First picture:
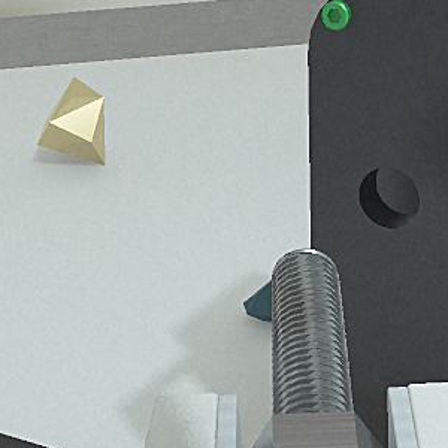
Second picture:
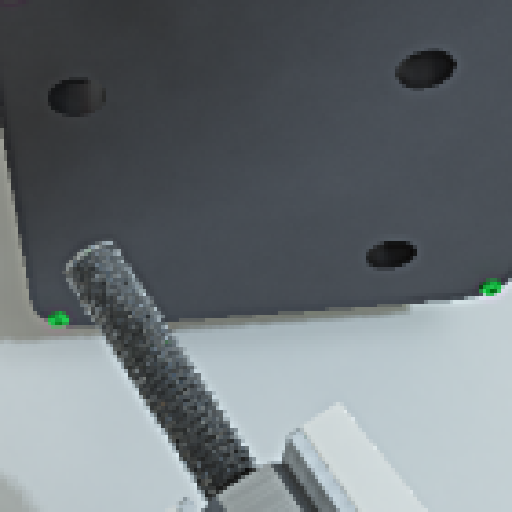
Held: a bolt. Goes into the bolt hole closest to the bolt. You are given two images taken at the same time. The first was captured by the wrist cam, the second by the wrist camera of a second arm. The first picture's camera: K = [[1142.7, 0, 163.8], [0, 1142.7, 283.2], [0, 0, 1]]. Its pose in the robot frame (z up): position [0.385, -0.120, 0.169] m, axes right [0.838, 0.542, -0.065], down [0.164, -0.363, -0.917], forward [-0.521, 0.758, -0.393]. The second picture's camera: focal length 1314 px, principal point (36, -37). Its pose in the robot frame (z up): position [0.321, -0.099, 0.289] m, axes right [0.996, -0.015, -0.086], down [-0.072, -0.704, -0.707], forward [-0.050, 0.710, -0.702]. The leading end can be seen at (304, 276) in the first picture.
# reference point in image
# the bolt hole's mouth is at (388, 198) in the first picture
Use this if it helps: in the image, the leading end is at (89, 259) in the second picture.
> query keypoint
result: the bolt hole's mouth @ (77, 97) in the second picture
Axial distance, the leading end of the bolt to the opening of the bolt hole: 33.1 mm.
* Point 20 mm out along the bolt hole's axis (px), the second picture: (83, 188)
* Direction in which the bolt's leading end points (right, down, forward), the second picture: [-0.49, -0.68, 0.55]
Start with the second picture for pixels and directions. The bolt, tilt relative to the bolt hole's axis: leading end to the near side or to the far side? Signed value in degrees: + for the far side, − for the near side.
-8
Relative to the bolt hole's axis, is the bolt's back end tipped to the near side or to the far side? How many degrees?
8 degrees to the far side
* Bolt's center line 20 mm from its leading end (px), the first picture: (309, 353)
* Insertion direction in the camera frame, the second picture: [-0.03, -0.70, 0.71]
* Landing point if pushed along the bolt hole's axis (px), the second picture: (78, 102)
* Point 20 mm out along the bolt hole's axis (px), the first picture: (340, 237)
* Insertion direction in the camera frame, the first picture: [0.53, -0.37, 0.77]
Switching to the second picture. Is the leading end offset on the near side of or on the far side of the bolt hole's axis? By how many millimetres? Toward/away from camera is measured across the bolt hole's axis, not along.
1.4 mm to the far side
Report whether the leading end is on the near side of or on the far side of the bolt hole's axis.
Far side
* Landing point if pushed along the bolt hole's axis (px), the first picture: (389, 205)
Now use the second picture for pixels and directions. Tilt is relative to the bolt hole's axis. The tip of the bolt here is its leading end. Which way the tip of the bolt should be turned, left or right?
It should be turned to the right.
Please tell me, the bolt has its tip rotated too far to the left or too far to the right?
Too far to the left.
